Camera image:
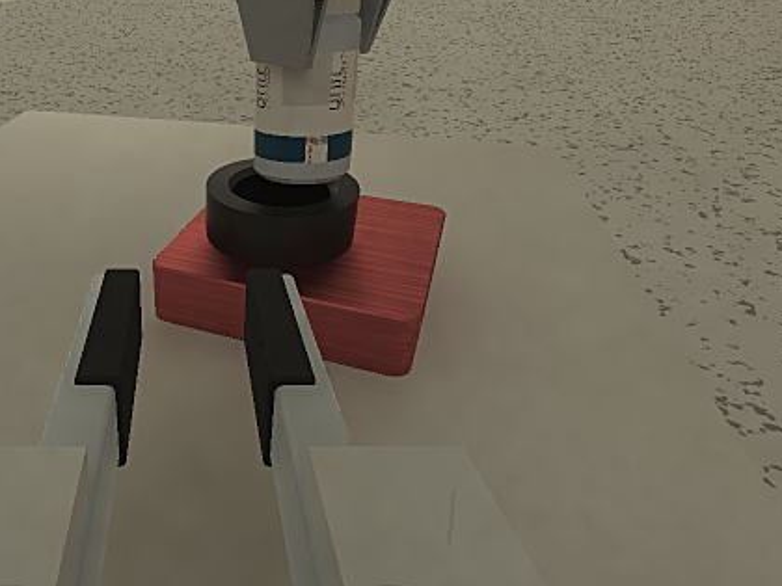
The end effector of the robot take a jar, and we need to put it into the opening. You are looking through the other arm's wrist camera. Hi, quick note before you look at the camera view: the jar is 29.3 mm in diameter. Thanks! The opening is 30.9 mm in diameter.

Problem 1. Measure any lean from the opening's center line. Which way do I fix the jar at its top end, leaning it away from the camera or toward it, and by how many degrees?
Toward the camera, 7°

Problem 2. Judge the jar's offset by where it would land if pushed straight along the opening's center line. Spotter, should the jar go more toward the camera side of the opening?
No

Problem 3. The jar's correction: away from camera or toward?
Away from the camera.

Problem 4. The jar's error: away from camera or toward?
Toward the camera.

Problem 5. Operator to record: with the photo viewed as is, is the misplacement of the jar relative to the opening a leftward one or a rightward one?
Rightward

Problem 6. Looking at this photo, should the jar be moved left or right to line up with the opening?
It should be moved left.

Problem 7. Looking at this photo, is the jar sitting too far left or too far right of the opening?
It's sitting too far right.

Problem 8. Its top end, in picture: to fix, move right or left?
right

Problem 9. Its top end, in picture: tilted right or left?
left
